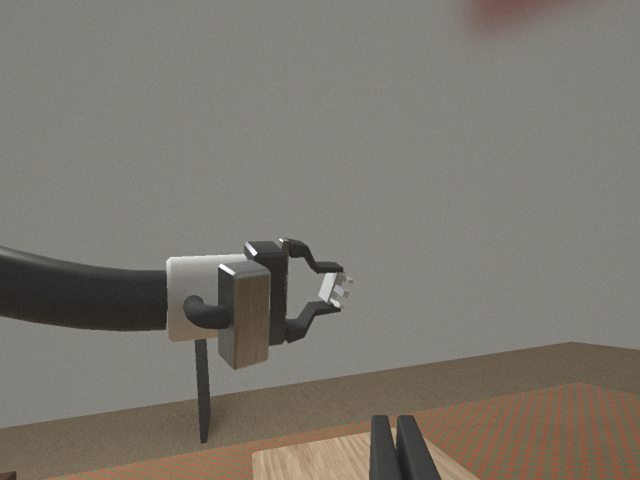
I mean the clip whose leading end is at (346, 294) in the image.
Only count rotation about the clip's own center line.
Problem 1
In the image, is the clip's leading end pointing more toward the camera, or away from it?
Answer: Toward
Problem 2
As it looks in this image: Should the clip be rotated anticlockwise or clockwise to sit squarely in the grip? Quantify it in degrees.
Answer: 18.6° anticlockwise
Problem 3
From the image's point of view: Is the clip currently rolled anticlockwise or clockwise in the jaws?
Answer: Clockwise
